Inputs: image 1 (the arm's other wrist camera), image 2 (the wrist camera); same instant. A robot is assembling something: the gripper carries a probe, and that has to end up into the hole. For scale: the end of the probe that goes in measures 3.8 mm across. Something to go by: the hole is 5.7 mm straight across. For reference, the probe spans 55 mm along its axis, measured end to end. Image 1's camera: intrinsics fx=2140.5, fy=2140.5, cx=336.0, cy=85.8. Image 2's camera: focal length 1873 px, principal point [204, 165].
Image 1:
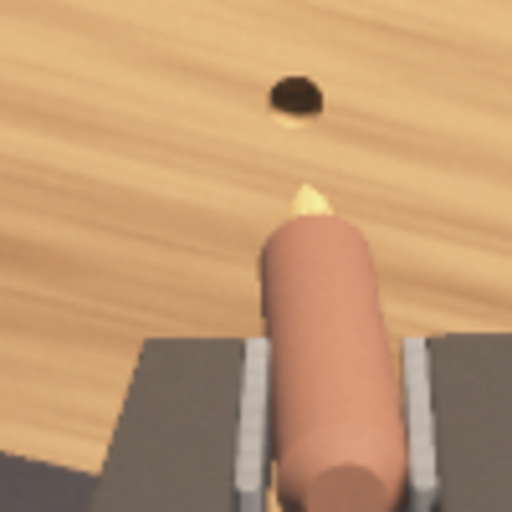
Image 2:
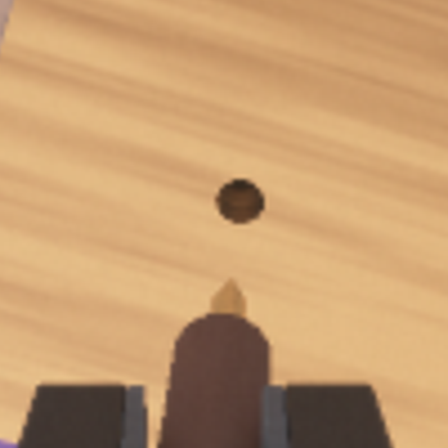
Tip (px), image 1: [305, 187]
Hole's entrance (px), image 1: [295, 102]
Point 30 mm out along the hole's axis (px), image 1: [298, 226]
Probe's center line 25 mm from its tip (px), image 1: [321, 307]
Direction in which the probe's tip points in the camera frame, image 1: [-0.06, -0.35, 0.94]
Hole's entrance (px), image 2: [240, 201]
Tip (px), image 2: [231, 280]
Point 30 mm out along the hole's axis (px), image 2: [237, 317]
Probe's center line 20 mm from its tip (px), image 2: [220, 372]
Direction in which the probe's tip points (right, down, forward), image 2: [0.06, -0.39, 0.92]
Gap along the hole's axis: 21.5 mm
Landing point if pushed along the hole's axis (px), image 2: [233, 201]
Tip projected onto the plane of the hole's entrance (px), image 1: [302, 102]

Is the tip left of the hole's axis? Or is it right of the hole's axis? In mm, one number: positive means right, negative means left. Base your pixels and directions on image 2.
-0.7

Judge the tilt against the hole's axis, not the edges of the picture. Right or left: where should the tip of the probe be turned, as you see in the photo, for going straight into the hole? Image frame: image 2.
left

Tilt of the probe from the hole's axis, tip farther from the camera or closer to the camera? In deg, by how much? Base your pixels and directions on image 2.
1° closer

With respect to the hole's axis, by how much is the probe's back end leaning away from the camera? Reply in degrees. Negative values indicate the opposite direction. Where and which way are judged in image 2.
1

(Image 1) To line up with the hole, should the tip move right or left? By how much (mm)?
0.7 mm left
